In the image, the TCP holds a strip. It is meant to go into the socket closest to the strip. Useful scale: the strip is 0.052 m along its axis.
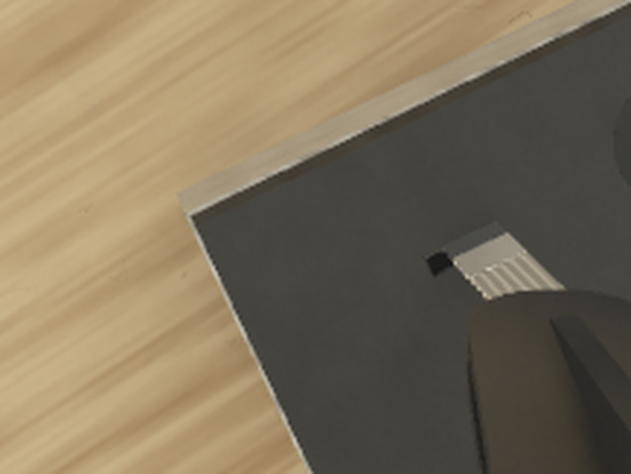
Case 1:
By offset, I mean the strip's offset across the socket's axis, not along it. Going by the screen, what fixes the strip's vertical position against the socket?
Bring it lower
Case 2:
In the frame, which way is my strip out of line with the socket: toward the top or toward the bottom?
top
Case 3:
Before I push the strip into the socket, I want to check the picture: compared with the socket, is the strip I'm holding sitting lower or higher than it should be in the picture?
higher
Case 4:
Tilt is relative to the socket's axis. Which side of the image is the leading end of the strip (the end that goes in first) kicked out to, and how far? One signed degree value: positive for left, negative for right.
9°
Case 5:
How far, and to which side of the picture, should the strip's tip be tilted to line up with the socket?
9° to the right
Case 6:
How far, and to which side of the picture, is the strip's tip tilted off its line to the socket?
9° to the left
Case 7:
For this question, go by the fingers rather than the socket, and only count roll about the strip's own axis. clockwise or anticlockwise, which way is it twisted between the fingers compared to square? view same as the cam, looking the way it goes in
anticlockwise
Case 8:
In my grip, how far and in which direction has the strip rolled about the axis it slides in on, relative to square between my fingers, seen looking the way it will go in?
21° counterclockwise
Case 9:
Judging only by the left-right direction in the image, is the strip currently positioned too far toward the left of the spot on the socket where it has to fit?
No
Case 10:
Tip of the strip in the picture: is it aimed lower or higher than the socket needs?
higher
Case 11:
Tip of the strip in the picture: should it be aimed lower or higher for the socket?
lower
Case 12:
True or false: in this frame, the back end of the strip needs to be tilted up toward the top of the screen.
True
